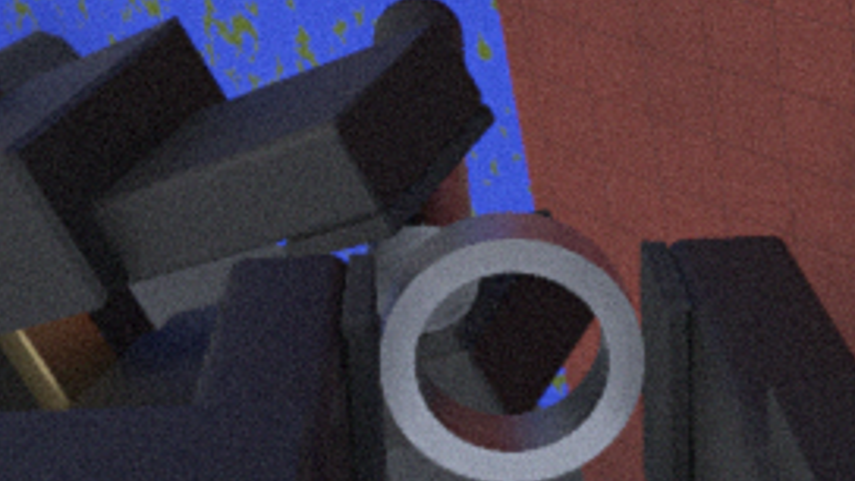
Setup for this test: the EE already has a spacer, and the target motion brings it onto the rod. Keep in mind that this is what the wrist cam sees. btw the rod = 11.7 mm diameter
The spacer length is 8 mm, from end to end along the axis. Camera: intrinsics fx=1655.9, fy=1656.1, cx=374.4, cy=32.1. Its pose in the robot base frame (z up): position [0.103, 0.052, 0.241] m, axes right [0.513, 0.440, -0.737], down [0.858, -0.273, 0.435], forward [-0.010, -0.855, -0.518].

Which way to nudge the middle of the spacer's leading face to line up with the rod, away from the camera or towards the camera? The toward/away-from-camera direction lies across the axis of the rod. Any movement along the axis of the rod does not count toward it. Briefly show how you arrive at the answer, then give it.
Leading end at (507, 329), rod at (421, 279)
Gap along the axis ≈ 9.5 mm
Pushed straight on, it lands at (502, 291)
Its miss has a component of 17.8 px away from the camera
Scale that way ≈ 9.12 px/mm
Offset = 17.8 / 9.12 = 2.0 mm
Answer: towards

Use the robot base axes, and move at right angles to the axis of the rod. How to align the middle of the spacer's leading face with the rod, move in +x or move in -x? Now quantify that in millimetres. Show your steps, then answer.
Move right ≈ -8.1 mm, along [0.45, 0.49, -0.75]
Move away from the camera ≈ -1.9 mm, along [0.87, -0.43, 0.24]
x: -8.1 × 0.45 + -1.9 × 0.87 = -5.3 mm
Answer: -x, 5.3 mm

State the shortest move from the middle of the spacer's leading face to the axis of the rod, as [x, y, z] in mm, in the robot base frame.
[-5.3, -3.2, 5.6]

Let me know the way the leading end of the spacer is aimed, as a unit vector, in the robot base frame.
[-0.20, -0.76, -0.62]

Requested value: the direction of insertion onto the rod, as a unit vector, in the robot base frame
[-0.20, -0.76, -0.62]

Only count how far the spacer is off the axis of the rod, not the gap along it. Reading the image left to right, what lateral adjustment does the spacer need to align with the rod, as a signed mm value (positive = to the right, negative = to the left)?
-8.1 mm

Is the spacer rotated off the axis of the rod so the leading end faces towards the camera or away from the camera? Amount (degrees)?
0°
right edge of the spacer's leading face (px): (633, 321)
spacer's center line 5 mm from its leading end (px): (510, 351)
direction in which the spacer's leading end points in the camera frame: [0.02, -0.24, 0.97]
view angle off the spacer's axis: 24°
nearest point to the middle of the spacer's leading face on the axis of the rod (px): (422, 316)
